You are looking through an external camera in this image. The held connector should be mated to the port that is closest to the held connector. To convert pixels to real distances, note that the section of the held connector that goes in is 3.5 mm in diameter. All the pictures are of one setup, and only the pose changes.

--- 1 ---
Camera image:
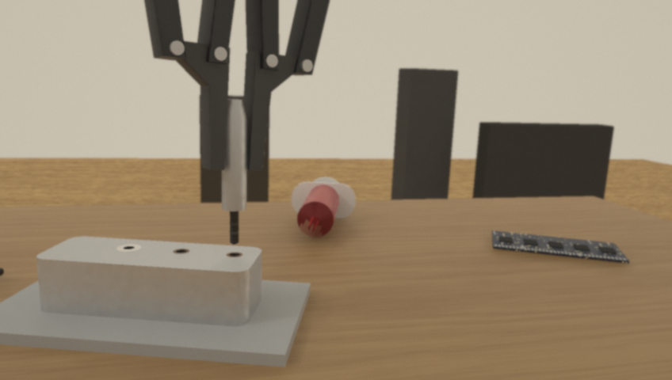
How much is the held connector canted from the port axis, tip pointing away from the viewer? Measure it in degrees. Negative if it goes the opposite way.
0

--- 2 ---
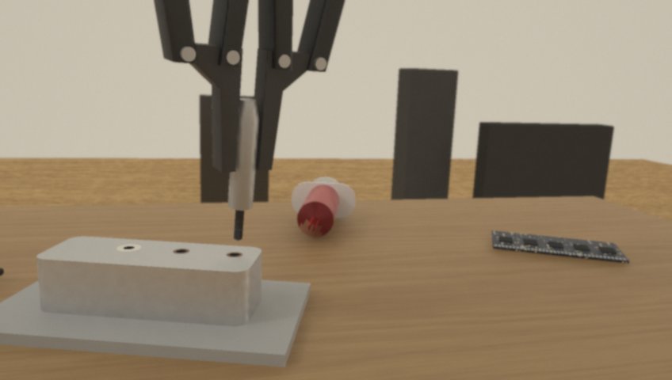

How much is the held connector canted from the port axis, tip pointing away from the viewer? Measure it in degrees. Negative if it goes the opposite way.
8

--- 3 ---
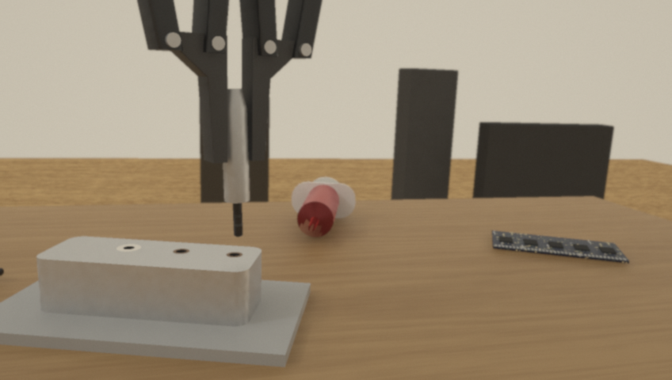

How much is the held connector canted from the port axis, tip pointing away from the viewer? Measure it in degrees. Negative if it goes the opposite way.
1

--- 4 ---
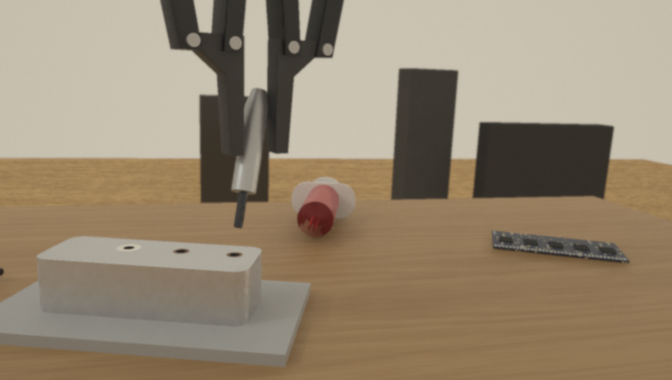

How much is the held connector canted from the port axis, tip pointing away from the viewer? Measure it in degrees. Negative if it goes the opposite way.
-21

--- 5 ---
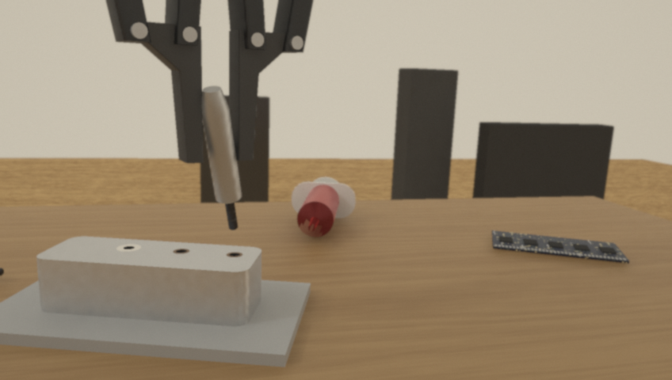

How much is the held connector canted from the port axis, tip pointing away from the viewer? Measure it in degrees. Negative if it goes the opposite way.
18

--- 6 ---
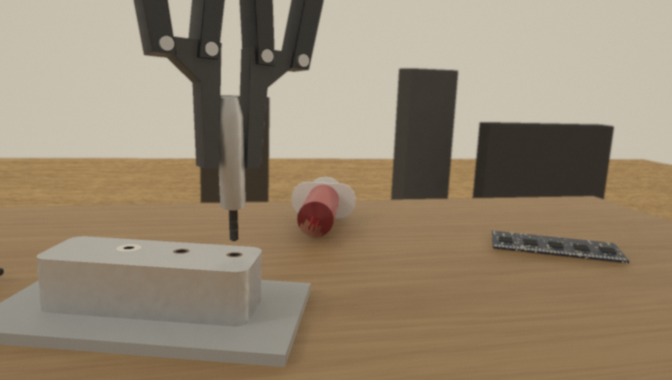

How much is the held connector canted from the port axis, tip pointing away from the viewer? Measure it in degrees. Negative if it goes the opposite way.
6

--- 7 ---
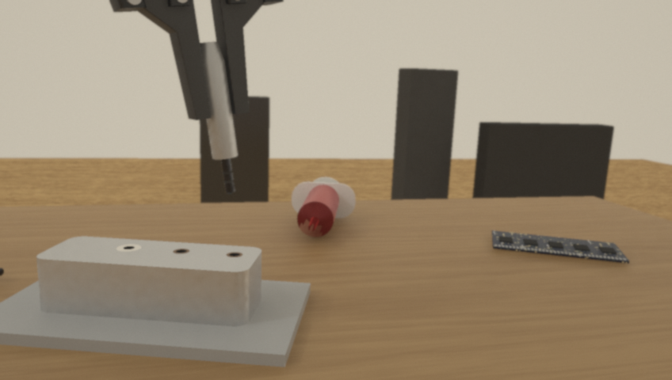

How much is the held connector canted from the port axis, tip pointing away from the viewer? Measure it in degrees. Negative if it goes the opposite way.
2

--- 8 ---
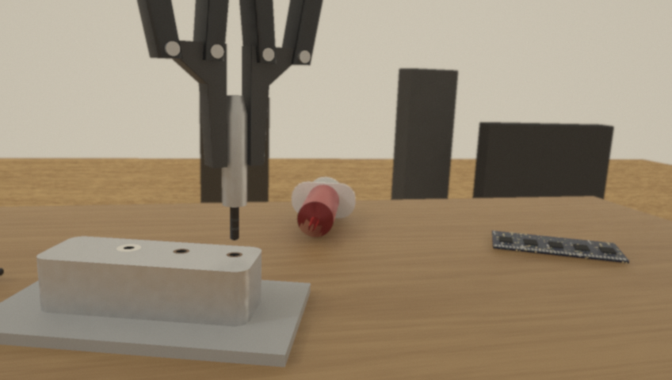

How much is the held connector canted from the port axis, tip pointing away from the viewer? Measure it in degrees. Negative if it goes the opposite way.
0
